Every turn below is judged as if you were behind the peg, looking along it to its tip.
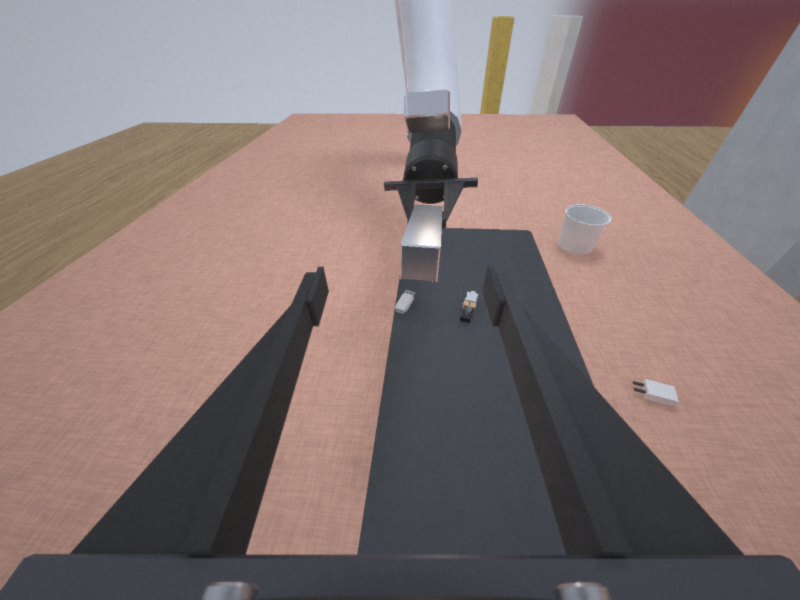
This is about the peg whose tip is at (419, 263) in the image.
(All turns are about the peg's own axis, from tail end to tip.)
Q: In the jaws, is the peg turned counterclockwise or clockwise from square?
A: Counterclockwise
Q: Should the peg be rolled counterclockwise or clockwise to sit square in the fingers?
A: Clockwise
